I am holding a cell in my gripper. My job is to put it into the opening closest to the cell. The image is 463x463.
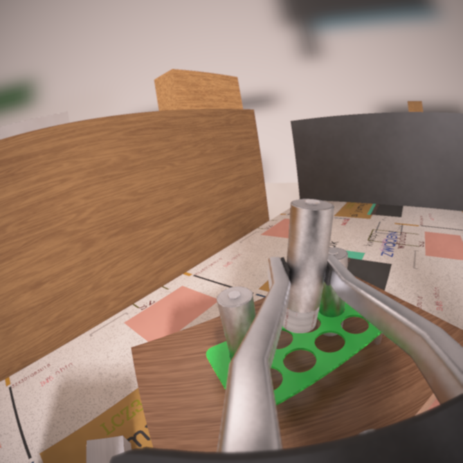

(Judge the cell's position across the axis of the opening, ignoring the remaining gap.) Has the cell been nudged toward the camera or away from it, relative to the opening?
Away from it
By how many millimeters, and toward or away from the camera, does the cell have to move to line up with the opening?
4.7 mm toward the camera.
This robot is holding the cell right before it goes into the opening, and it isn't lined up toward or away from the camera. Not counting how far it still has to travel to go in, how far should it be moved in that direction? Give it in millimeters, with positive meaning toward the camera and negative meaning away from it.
+4.7 mm
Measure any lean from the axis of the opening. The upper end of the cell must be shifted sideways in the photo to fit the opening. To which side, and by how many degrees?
Left, 8°
